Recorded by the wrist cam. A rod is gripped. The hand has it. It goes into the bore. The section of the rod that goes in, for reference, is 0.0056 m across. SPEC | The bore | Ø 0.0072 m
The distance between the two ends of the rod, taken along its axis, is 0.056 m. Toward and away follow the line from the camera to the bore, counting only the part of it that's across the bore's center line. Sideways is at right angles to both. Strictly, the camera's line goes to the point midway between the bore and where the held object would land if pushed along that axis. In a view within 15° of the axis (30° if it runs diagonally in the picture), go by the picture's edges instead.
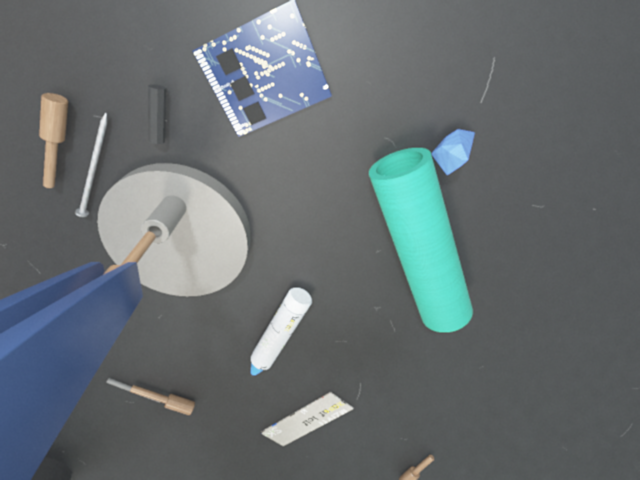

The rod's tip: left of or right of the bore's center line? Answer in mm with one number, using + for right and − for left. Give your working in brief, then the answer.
Tip at (150, 235), bore at (154, 232)
Gap along the axis ≈ 3.8 mm
Pushed straight in, it lands at (153, 231)
Its miss has a component of 1.2 px left
Scale that way ≈ 1.99 px/mm
Offset = 1.2 / 1.99 = 0.6 mm
Answer: -0.6
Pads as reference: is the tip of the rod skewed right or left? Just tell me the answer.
Right
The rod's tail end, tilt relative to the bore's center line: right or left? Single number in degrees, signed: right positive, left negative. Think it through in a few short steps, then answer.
Tip at (150, 235)
20 mm back along its center line: (133, 258)
If it were straight, that would be at (134, 257)
The difference has a component of 0.2 px left
At about 2.22 px/mm, that's 0.2 / 2.22 = 0.1 mm
Its tail end leans asin(0.1 / 20) = 0° that way
Answer: 0
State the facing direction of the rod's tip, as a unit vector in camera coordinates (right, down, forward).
[0.04, -0.55, 0.83]
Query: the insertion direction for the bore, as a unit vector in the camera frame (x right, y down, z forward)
[0.01, -0.53, 0.85]
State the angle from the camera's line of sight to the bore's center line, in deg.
39
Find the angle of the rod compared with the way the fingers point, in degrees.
14
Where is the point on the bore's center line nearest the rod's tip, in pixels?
(152, 235)
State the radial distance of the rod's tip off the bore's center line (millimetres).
0.6
